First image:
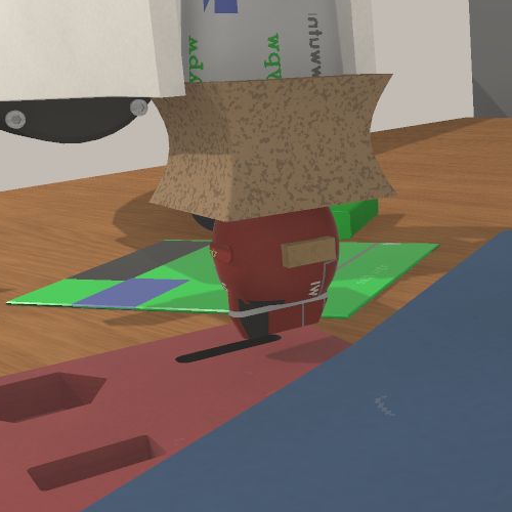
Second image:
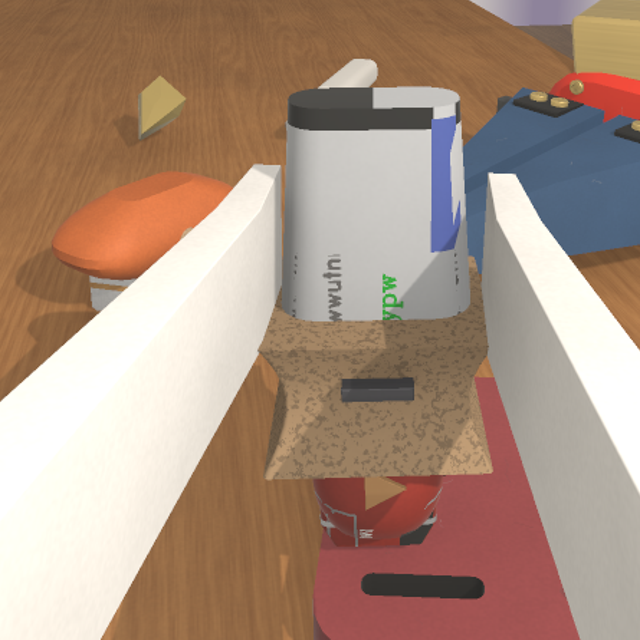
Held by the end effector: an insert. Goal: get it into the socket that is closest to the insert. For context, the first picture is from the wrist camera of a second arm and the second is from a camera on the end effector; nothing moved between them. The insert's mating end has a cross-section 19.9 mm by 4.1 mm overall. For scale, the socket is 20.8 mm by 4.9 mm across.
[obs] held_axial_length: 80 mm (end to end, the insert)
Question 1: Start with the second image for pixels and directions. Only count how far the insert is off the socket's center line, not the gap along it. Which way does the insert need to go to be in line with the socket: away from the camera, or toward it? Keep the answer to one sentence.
It needs to go toward the camera.

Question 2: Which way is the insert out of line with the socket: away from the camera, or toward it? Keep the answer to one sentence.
It is out of line away from the camera.

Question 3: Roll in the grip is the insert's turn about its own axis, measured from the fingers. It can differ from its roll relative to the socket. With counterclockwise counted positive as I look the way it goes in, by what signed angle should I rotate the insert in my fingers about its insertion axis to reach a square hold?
-4°

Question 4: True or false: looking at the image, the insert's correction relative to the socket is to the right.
True

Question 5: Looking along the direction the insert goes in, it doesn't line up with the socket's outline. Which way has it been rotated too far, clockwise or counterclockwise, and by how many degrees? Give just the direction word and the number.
counterclockwise 4

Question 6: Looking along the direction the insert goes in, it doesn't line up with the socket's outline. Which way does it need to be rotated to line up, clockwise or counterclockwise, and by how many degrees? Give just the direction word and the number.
clockwise 4
